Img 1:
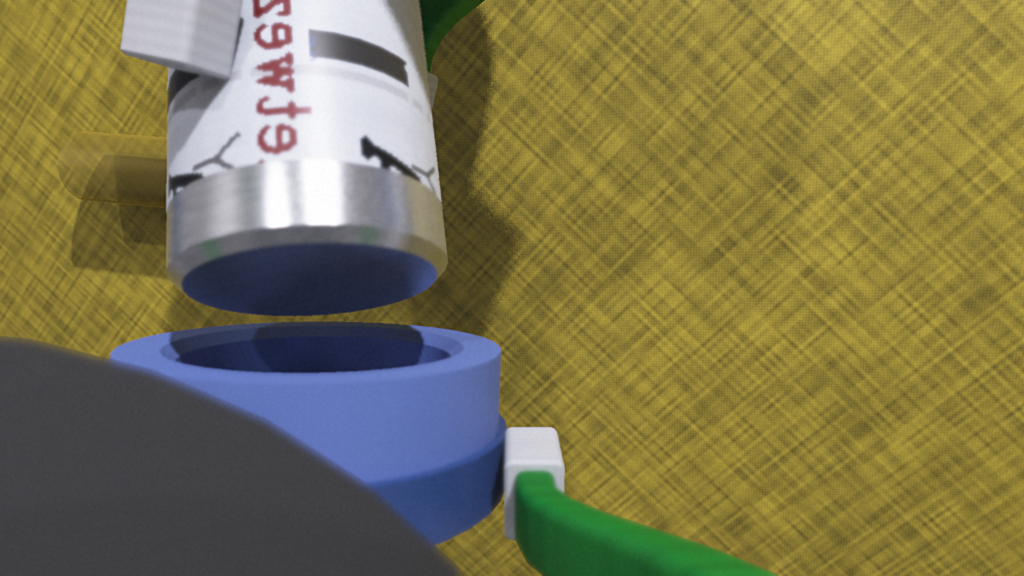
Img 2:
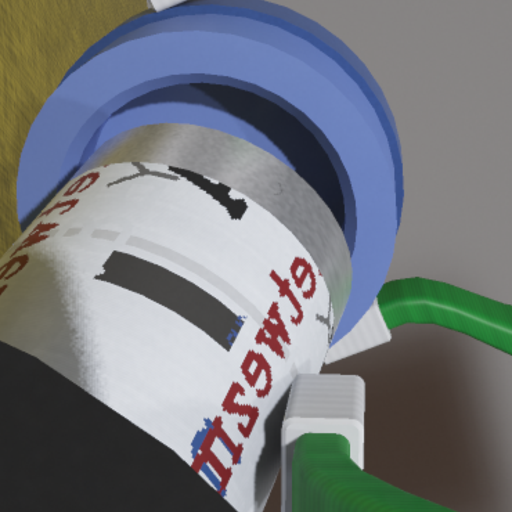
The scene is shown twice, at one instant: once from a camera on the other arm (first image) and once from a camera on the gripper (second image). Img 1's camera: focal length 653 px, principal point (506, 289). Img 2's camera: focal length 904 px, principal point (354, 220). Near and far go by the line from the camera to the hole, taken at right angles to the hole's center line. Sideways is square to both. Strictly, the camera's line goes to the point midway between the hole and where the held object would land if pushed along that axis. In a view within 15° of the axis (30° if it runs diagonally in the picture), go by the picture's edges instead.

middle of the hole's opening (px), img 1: (321, 344)
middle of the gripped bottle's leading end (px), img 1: (316, 285)
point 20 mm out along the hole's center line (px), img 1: (322, 228)
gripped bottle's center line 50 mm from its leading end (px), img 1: (302, 28)
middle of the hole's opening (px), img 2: (206, 220)
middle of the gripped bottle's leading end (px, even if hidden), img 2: (216, 239)
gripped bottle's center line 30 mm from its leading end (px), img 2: (126, 386)
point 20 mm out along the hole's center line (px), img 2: (182, 276)
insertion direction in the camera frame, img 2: [0.02, -0.40, 0.92]
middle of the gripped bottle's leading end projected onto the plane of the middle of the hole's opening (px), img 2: (227, 212)
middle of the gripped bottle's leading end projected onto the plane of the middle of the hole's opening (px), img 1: (315, 347)
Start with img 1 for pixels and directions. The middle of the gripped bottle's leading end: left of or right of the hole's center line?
left
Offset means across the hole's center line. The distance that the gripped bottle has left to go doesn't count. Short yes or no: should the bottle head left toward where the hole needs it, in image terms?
No
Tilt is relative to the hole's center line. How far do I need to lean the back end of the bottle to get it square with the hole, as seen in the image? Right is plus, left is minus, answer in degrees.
4°
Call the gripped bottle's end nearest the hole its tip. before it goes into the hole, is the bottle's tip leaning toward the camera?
yes
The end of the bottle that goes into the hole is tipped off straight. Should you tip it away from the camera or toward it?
away
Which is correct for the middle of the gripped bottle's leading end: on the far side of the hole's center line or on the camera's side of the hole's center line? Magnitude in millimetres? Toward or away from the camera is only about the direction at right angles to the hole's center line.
camera's side, 3.6 mm
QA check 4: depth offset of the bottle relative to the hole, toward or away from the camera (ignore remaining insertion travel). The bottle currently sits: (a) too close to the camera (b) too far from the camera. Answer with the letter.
a
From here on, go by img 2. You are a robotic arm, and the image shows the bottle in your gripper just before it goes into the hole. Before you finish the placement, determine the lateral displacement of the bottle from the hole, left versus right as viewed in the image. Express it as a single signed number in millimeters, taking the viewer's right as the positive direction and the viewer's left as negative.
+2.5 mm
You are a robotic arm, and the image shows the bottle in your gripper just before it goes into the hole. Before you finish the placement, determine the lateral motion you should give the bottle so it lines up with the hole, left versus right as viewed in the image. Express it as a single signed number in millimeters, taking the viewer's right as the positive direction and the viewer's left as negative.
-2.5 mm
